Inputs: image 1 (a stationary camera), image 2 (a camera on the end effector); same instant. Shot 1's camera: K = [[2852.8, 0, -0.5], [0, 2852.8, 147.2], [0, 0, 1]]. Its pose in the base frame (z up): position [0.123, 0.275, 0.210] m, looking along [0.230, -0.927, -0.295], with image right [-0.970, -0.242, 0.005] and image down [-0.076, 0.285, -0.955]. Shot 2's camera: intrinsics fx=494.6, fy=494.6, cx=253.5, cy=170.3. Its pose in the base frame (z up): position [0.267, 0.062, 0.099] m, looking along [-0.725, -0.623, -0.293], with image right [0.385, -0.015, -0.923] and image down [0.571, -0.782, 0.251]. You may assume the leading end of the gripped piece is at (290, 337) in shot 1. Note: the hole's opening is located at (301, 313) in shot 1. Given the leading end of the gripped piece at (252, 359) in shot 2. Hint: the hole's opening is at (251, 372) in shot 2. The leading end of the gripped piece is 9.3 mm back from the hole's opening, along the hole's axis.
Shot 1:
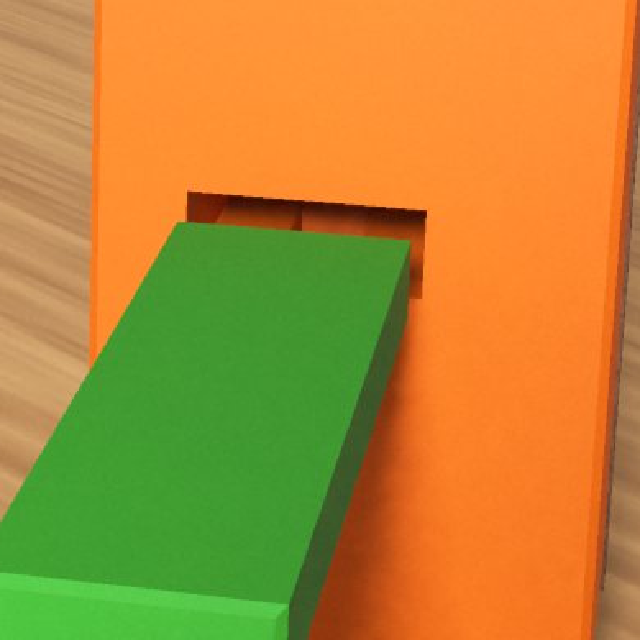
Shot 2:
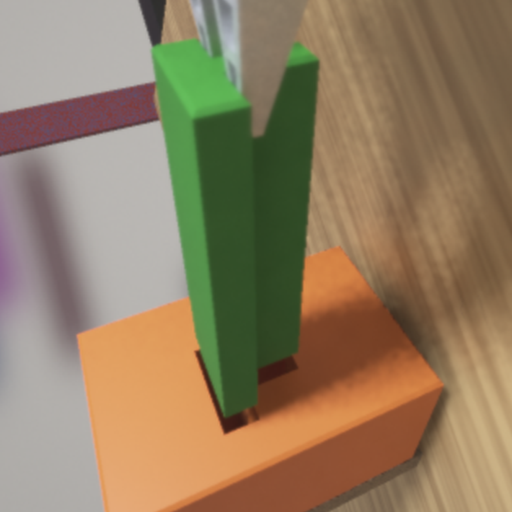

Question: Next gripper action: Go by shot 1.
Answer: It's lined up and straight, so guide it straight in.
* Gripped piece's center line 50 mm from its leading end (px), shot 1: (233, 474)
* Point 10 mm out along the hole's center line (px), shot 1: (291, 337)
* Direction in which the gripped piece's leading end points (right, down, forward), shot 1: [0.24, -0.29, 0.93]
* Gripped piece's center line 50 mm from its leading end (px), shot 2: (249, 270)
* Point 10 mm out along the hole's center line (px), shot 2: (251, 358)
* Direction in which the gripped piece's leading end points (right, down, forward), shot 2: [0.02, 0.78, 0.62]
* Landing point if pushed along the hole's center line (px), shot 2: (252, 373)
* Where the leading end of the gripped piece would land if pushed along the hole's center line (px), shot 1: (299, 315)
